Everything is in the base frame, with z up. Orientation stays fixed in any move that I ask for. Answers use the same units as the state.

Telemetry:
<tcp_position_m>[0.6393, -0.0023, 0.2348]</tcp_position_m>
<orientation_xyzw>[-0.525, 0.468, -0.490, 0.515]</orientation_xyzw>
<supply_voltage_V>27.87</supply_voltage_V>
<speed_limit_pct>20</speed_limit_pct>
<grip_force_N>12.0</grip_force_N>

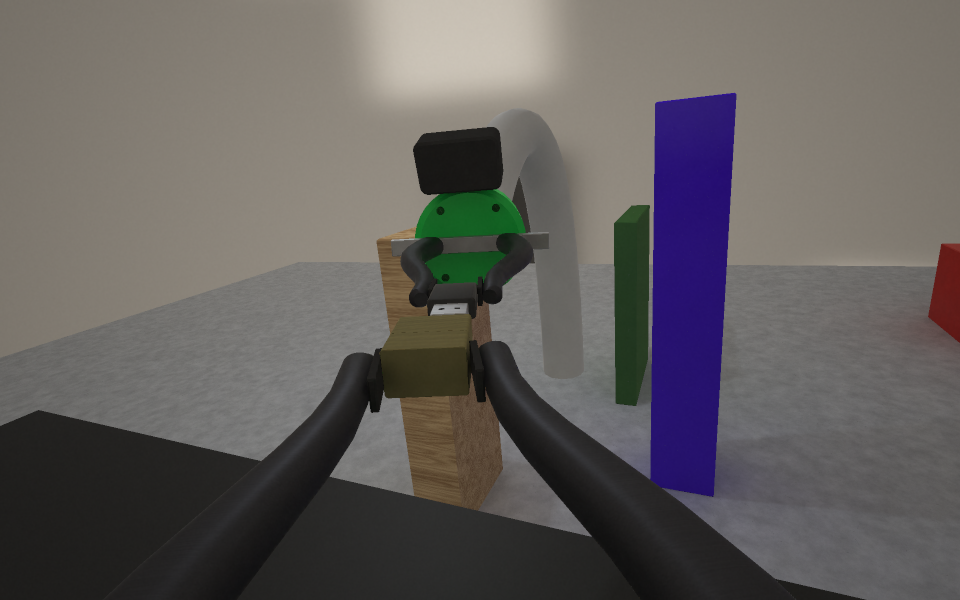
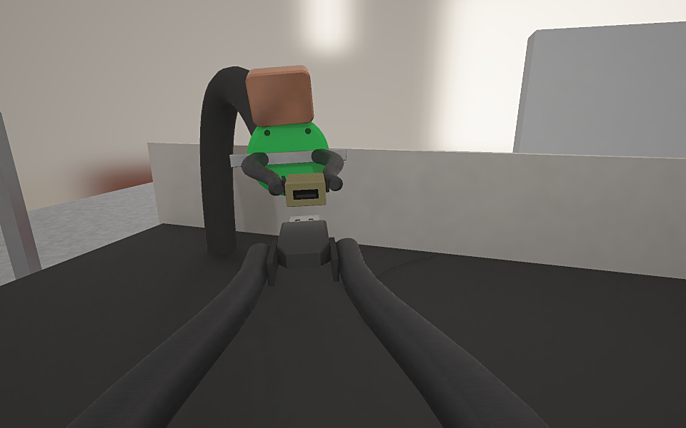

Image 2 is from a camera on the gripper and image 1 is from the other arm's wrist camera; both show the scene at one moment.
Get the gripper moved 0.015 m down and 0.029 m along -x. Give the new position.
[0.6103, -0.0023, 0.2198]

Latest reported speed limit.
20%
